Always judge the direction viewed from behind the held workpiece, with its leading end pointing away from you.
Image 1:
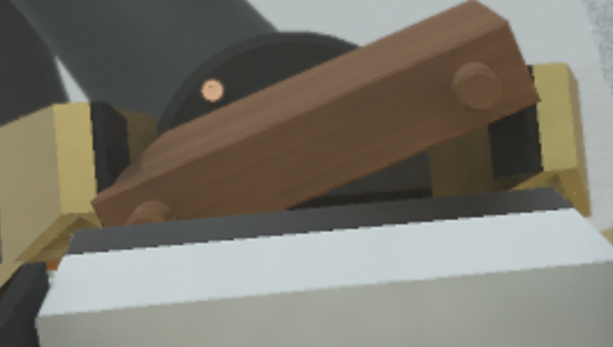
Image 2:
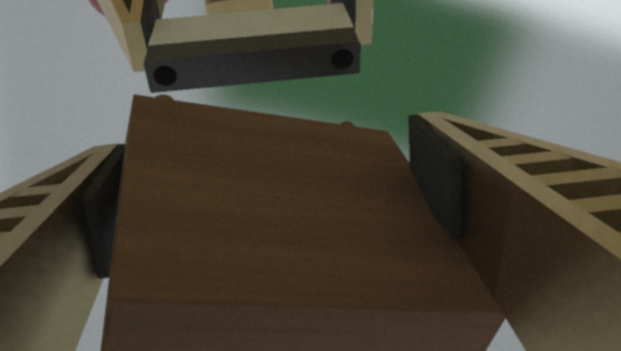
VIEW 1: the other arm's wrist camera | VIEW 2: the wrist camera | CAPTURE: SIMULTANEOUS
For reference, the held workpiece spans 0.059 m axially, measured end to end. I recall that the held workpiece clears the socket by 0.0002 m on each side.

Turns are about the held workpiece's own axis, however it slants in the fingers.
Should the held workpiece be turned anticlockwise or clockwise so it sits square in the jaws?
anticlockwise
